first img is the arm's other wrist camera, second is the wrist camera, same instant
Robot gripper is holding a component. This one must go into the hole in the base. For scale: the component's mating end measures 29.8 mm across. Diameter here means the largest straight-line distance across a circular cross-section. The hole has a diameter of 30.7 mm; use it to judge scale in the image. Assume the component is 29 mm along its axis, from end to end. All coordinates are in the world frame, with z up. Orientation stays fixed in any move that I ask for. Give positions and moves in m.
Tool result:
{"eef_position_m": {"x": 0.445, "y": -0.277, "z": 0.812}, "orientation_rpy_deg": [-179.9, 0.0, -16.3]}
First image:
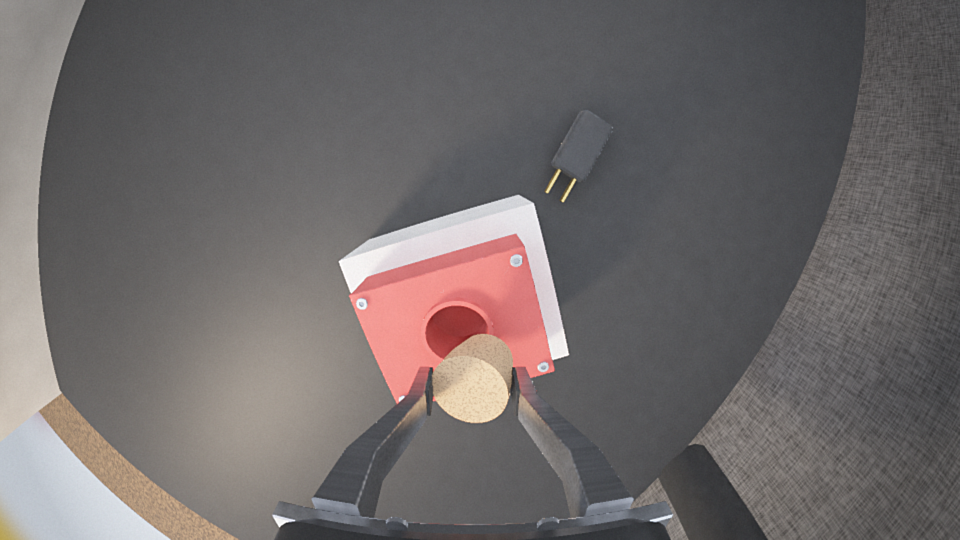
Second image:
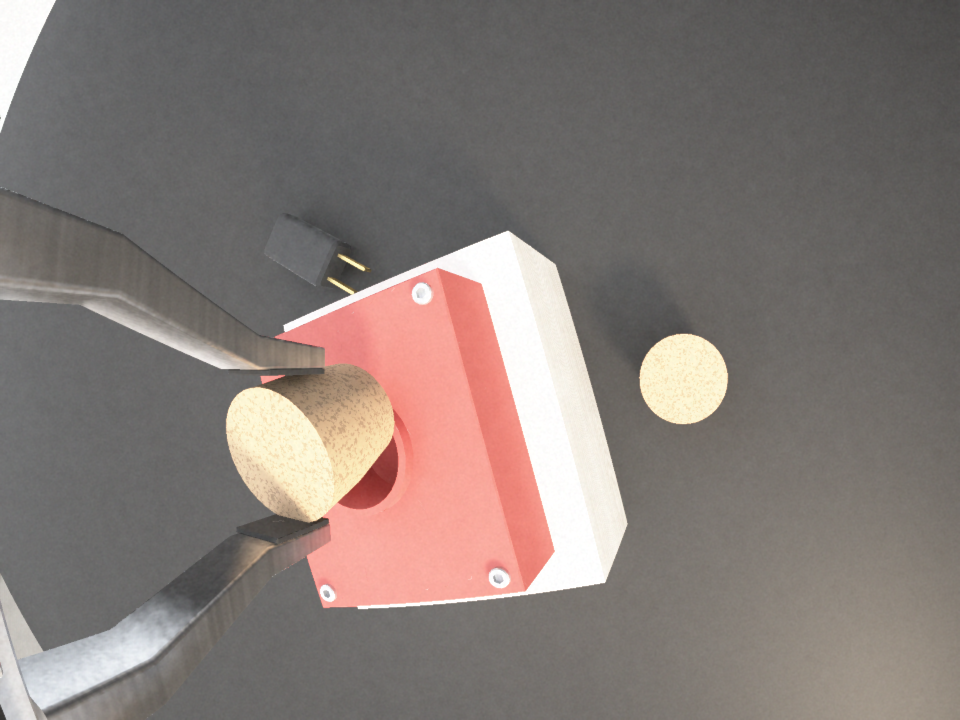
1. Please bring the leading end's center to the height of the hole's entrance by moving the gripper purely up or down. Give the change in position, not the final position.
{"x": 0.000, "y": 0.000, "z": -0.010}

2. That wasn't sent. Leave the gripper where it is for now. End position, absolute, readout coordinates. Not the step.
{"x": 0.445, "y": -0.277, "z": 0.812}
